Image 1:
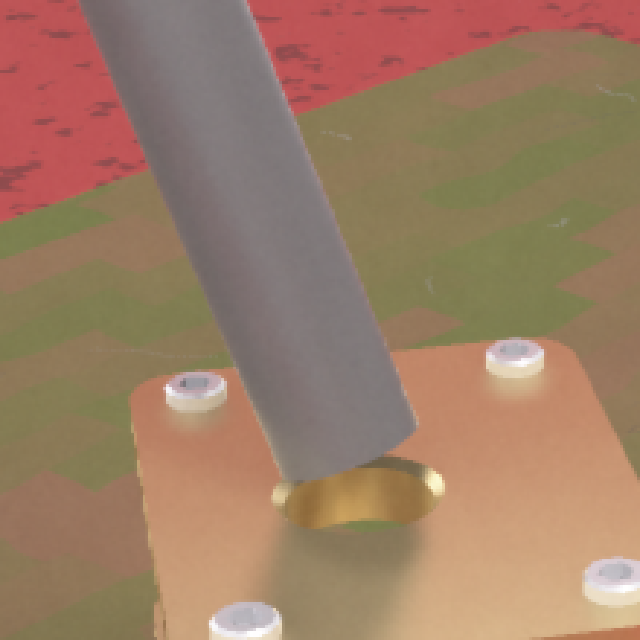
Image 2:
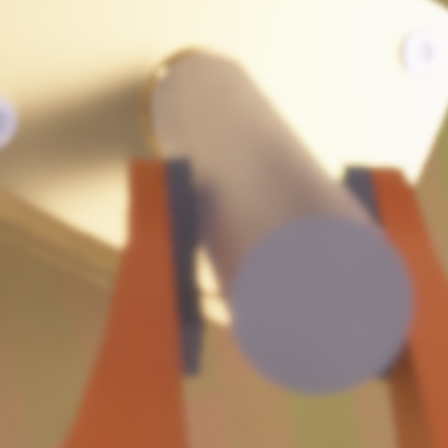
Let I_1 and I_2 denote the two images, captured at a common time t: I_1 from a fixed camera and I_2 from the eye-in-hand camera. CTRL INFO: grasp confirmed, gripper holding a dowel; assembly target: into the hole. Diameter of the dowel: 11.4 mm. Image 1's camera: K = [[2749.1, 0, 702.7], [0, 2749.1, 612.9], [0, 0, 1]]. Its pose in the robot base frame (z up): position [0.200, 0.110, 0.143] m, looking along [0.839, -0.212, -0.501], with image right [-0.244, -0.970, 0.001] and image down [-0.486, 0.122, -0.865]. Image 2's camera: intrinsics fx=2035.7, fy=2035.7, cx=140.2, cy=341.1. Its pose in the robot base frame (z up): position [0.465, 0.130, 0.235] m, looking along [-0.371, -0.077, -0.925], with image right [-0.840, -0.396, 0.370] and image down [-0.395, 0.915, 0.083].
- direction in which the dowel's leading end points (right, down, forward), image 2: [-0.05, -0.26, 0.96]
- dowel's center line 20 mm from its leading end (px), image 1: (250, 211)
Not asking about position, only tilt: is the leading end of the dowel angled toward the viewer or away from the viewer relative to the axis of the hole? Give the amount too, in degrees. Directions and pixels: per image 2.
19 degrees away
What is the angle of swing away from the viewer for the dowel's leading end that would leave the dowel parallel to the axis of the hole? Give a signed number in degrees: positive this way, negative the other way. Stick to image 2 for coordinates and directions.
-19
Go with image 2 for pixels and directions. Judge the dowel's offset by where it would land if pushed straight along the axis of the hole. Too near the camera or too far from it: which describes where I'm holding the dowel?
Too near the camera.
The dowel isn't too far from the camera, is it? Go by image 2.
No, it isn't.
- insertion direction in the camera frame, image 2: [-0.37, -0.08, 0.93]
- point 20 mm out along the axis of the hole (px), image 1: (342, 255)
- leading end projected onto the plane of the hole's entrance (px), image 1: (352, 487)
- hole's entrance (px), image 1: (359, 492)
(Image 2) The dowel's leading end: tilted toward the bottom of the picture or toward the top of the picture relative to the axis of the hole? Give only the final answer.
up
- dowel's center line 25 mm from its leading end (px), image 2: (230, 150)
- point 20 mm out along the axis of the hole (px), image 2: (287, 105)
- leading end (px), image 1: (350, 448)
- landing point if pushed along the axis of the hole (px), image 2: (193, 109)
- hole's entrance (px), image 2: (201, 110)
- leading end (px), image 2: (206, 108)
